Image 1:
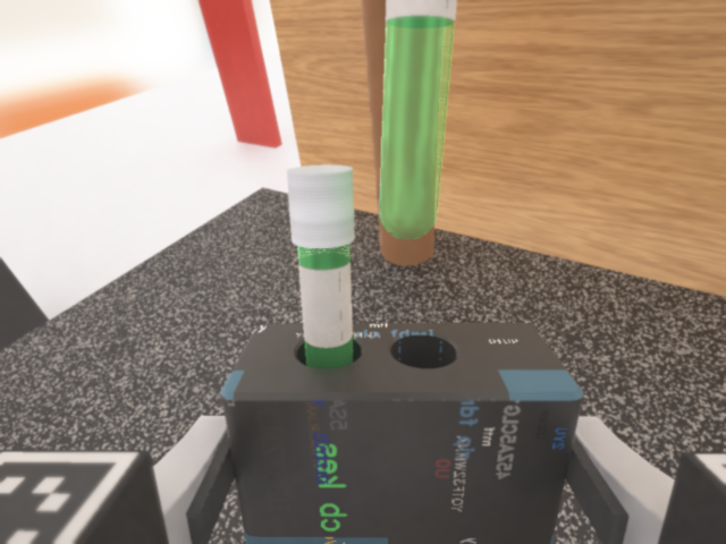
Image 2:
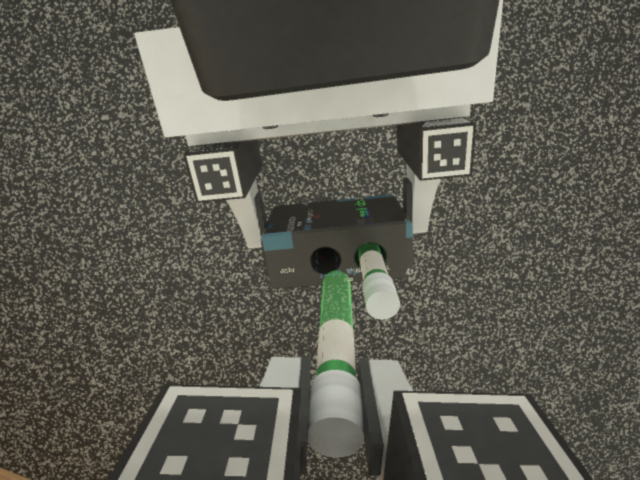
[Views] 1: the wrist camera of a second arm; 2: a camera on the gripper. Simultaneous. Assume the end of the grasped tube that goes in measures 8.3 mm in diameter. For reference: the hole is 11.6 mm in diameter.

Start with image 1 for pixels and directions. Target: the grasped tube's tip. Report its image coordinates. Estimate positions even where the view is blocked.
(406,238)

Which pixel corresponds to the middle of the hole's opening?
(423,348)

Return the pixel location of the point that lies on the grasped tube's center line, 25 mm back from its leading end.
(418,46)

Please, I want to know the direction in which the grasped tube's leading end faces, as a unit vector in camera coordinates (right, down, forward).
[-0.02, 0.93, 0.37]

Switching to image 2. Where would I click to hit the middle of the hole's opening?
(325,261)

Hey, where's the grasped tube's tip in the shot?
(336,277)

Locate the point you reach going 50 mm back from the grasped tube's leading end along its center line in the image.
(335,408)

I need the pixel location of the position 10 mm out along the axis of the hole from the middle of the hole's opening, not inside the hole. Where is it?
(325,274)

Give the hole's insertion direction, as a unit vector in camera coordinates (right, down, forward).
[0.01, -0.40, 0.91]

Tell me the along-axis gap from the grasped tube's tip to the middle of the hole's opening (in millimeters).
22.0 mm

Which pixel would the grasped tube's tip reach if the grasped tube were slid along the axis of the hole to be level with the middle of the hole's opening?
(334,248)

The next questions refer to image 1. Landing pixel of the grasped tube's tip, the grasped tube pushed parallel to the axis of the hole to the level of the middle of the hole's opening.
(403,365)

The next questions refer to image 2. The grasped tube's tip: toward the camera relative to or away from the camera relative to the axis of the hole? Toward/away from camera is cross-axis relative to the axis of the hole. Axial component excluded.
Toward

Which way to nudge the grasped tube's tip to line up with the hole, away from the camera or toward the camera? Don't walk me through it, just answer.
Away

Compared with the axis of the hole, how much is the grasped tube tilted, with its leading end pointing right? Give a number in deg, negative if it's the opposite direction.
2

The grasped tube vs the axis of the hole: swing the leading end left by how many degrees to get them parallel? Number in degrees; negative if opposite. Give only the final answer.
2

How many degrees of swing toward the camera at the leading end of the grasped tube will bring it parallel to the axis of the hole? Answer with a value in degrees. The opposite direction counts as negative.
0
